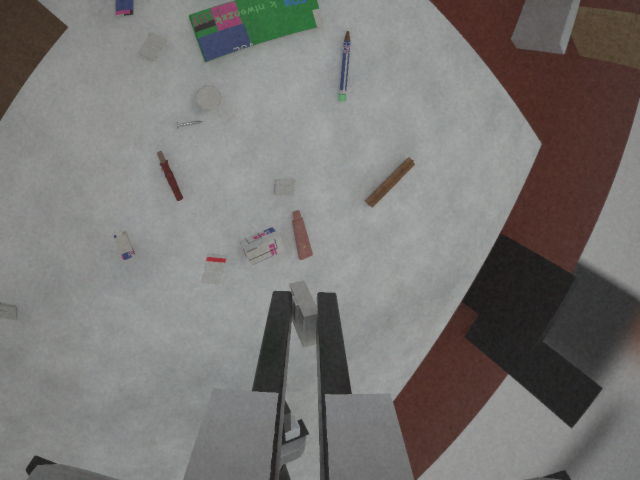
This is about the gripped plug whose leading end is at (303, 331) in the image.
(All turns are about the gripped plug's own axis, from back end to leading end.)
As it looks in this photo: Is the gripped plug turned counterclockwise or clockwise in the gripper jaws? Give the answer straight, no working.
counterclockwise
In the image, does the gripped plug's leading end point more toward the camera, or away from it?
away
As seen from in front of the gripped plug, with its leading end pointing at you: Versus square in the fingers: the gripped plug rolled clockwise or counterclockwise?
clockwise
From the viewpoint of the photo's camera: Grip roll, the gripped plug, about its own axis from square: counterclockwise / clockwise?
counterclockwise
